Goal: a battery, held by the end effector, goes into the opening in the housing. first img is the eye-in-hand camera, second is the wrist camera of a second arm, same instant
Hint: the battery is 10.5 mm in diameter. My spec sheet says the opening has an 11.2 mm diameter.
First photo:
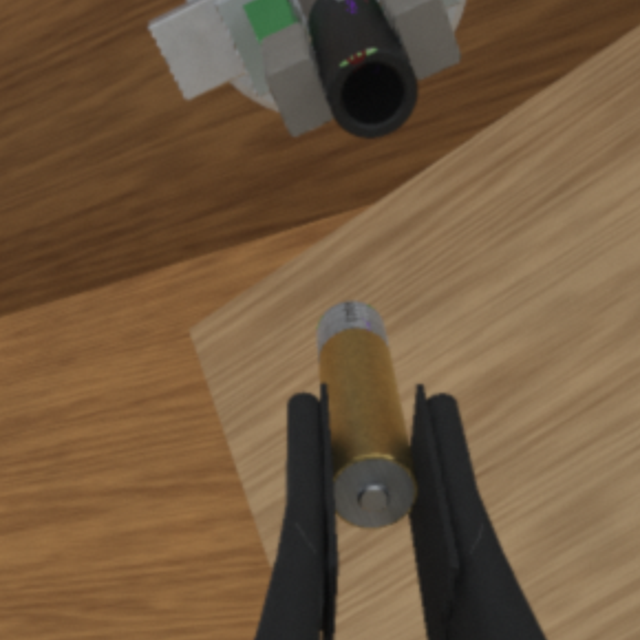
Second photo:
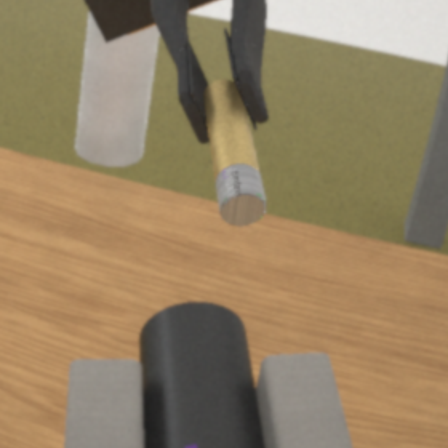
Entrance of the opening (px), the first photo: (373, 95)
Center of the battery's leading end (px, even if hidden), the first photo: (350, 331)
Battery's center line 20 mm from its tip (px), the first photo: (359, 394)
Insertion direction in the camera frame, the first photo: [-0.04, -0.59, 0.81]
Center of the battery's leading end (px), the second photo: (243, 210)
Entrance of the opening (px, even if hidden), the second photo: (192, 336)
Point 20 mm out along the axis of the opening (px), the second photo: (183, 251)
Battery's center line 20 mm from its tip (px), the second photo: (233, 152)
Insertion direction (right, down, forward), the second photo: [-0.01, 0.50, -0.87]
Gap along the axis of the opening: 49.8 mm
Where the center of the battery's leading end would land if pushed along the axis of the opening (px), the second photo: (281, 389)
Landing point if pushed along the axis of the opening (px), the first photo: (322, 198)

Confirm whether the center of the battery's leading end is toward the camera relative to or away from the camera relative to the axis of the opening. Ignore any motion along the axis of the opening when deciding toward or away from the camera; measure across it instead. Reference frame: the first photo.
Away

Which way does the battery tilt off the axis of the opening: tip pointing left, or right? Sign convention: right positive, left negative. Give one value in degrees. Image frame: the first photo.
1

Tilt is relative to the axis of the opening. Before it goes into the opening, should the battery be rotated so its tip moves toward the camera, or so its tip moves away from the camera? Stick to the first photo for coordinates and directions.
It should be rotated so its tip moves toward the camera.

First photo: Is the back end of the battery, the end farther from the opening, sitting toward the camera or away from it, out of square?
Toward the camera

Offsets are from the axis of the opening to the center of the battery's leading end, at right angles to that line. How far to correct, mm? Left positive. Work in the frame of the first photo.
-14.2 mm

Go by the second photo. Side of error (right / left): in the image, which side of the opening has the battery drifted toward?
Right
